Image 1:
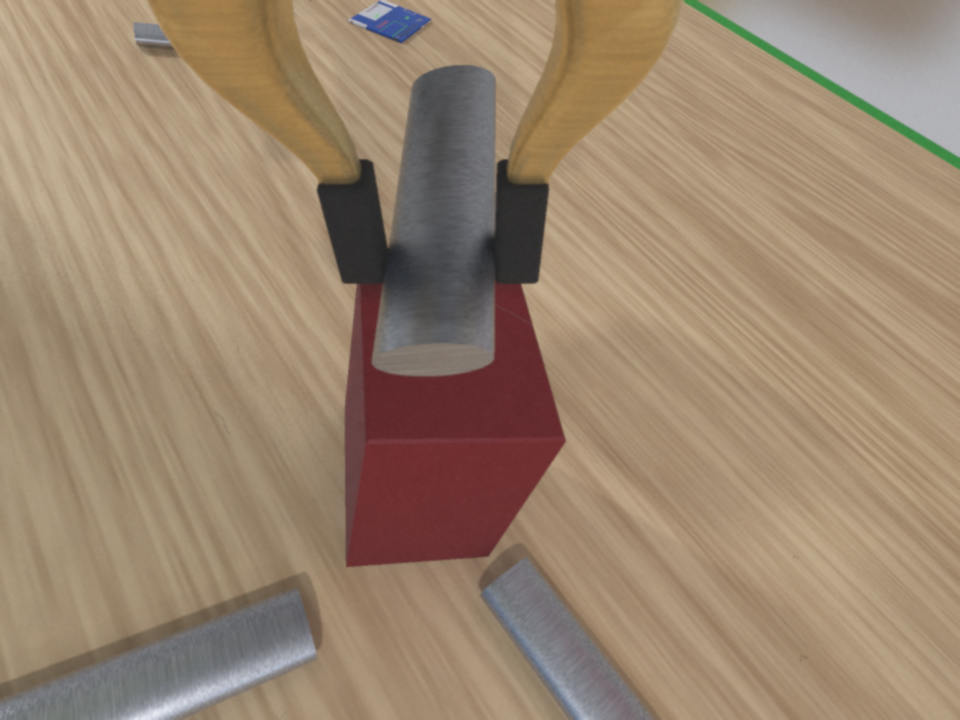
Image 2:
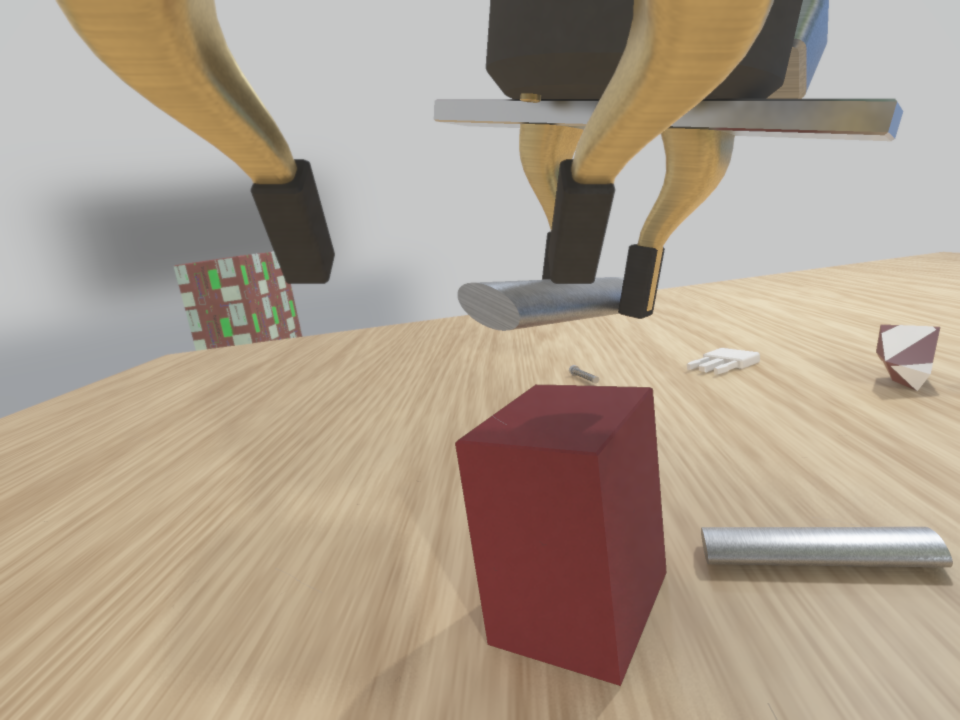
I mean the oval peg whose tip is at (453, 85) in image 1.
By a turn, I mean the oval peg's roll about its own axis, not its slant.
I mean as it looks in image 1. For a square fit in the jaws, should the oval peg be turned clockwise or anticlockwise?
clockwise
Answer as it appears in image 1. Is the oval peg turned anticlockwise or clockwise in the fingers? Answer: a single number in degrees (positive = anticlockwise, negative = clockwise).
9
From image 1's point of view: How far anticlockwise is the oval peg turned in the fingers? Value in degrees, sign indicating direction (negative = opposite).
9
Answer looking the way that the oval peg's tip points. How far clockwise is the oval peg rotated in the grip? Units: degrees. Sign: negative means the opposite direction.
-9
